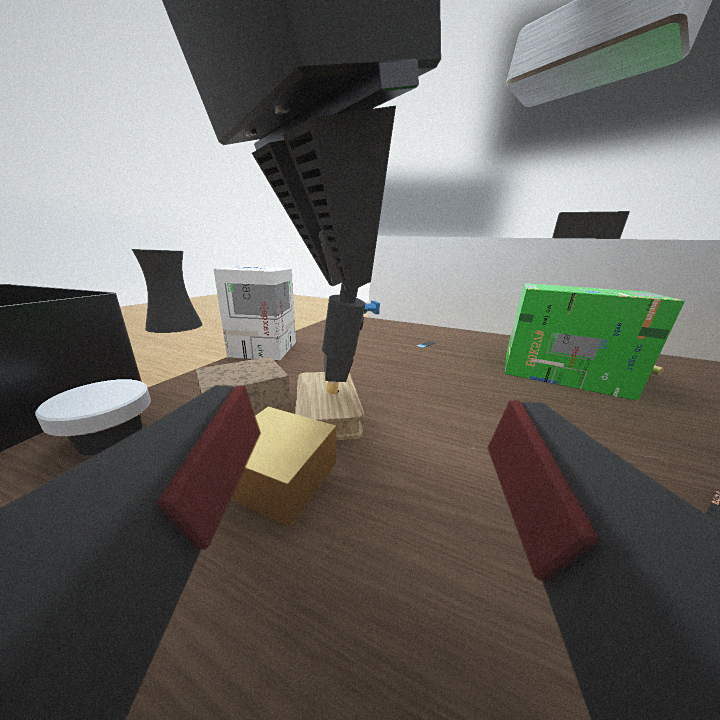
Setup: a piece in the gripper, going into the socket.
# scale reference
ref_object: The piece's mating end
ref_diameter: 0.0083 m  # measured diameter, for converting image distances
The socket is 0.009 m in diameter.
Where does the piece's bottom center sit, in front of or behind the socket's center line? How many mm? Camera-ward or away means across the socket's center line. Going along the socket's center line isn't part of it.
in front, 1.7 mm
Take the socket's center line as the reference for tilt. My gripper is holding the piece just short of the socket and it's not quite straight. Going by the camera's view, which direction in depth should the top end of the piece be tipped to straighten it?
Away from the camera
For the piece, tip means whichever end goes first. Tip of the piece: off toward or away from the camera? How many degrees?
Away, 8°
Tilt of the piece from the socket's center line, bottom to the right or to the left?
left
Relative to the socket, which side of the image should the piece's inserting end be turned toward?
Right
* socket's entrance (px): (333, 390)
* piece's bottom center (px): (331, 390)
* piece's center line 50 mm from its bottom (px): (342, 326)
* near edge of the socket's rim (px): (333, 393)
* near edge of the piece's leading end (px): (331, 393)
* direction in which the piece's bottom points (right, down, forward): [-0.19, 0.86, 0.47]
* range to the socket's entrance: 19.7 cm
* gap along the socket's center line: 1.1 mm
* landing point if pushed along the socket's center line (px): (331, 392)
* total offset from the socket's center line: 1.9 mm
